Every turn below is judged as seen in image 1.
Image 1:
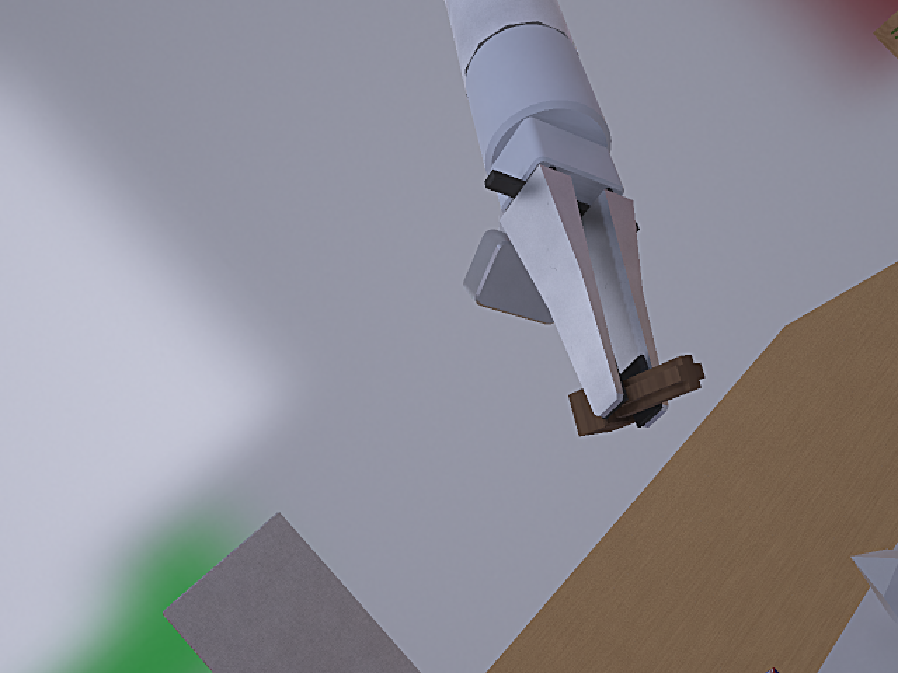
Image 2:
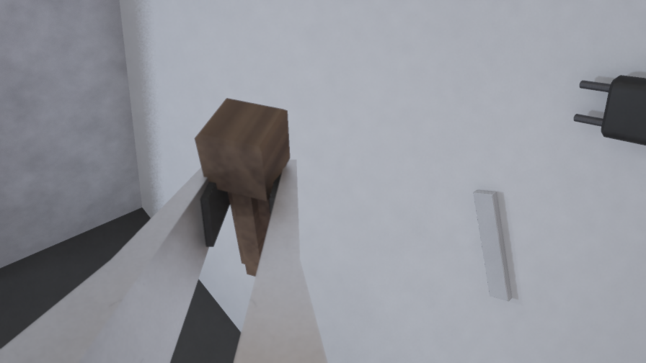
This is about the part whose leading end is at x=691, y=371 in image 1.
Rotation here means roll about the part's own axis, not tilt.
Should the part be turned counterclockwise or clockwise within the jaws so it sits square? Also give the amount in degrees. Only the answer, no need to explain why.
Clockwise, 17°
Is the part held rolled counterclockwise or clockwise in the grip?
Counterclockwise
